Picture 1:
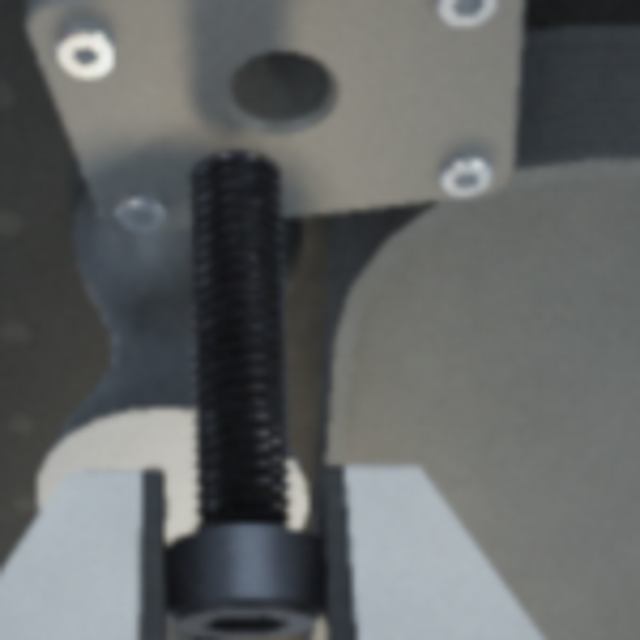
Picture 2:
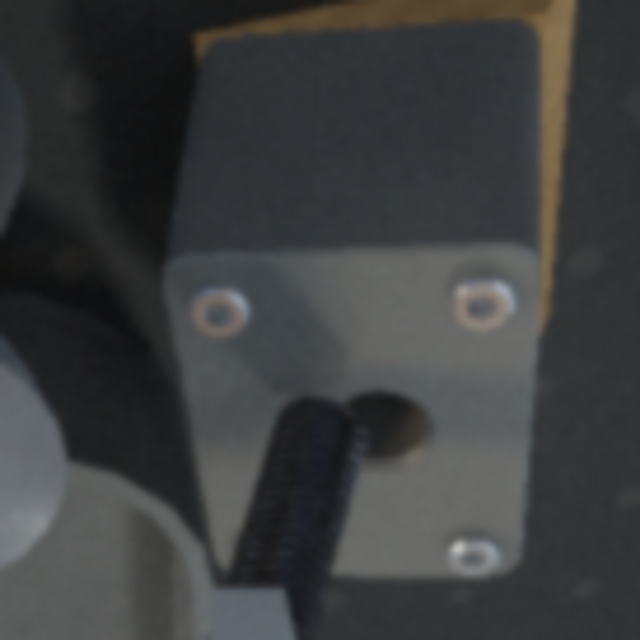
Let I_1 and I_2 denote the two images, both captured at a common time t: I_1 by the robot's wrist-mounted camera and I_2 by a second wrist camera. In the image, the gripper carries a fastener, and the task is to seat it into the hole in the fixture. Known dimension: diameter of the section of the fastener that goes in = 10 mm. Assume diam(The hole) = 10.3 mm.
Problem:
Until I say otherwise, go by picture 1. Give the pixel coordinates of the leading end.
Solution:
(235, 173)
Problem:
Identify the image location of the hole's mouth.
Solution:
(281, 94)
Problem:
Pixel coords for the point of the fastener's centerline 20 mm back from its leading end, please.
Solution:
(239, 347)
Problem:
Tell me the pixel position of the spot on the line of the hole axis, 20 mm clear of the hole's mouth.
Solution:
(286, 255)
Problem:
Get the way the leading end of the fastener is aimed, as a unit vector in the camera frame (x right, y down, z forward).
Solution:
[-0.02, -0.97, 0.24]
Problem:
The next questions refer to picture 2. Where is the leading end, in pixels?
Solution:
(322, 429)
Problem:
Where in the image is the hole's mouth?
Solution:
(378, 432)
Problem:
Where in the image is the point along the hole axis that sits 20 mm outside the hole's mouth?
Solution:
(368, 581)
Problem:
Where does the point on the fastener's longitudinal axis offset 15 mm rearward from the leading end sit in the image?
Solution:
(289, 540)
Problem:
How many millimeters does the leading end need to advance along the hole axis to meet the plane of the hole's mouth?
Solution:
5 mm
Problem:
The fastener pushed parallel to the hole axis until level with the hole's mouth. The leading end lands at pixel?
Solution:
(325, 394)
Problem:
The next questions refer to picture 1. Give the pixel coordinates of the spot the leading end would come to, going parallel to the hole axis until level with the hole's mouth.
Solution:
(235, 136)
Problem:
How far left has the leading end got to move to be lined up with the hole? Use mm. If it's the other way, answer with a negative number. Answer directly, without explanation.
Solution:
-5
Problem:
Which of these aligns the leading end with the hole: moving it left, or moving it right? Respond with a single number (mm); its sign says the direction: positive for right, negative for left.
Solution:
5
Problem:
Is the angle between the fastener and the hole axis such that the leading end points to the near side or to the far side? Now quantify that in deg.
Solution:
8° to the near side
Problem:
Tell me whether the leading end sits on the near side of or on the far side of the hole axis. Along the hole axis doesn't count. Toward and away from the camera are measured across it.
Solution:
Far side
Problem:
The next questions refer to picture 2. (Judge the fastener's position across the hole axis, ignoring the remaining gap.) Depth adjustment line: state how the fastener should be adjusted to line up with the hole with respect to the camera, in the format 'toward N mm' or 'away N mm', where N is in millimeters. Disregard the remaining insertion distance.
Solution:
away 5 mm
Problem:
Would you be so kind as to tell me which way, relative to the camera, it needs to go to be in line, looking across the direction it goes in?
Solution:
Away from the camera
